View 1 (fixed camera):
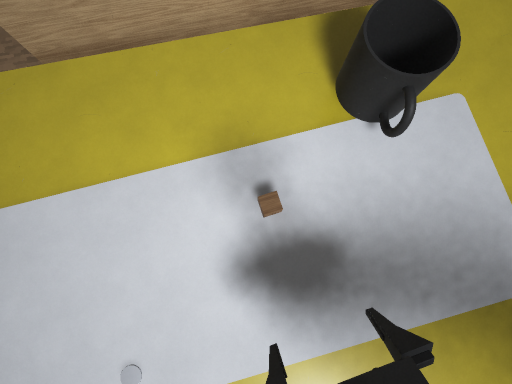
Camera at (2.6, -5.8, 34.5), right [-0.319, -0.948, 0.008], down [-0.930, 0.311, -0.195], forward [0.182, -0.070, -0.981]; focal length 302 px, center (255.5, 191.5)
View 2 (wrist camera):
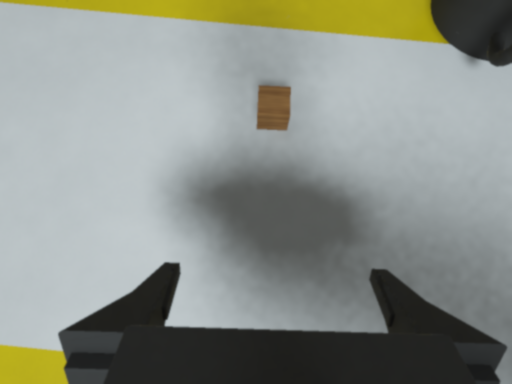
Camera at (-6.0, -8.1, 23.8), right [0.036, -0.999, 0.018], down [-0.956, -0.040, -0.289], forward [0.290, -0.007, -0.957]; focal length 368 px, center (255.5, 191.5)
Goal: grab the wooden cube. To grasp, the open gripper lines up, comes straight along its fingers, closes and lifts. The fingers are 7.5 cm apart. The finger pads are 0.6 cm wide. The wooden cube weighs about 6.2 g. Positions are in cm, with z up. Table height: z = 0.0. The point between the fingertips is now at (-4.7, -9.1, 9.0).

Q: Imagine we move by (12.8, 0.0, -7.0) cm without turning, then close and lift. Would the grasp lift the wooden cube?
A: Yes
